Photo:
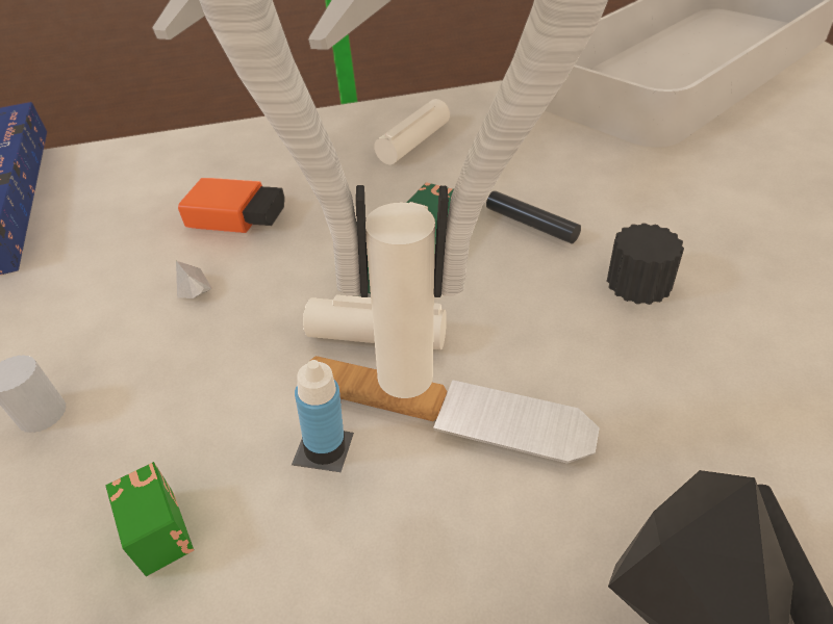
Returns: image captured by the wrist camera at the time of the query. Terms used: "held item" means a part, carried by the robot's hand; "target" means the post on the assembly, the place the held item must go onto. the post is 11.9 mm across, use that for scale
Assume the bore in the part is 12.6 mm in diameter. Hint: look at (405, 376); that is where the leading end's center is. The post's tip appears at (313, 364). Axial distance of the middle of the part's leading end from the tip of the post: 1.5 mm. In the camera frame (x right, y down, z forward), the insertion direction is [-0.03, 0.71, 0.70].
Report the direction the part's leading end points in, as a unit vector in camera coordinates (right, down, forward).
[0.01, 0.71, 0.70]

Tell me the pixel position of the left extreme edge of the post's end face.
(307, 364)

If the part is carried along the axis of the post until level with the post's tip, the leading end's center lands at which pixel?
(405, 380)

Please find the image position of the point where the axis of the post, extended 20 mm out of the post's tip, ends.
(306, 317)

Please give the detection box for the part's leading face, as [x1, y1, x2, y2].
[377, 356, 432, 398]

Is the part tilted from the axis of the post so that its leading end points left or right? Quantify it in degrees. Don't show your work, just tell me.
right, 2 deg

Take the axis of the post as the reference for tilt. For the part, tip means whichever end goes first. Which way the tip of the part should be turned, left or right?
It should be turned to the left.

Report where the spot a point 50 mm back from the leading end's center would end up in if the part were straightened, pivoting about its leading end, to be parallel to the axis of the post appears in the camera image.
(408, 243)

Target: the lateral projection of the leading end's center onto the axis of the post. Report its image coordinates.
(312, 361)

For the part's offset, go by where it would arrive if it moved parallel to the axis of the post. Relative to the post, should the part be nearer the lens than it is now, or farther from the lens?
Farther

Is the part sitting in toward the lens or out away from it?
in

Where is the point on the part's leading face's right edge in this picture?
(432, 374)

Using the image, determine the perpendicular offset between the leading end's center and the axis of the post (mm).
28.4 mm
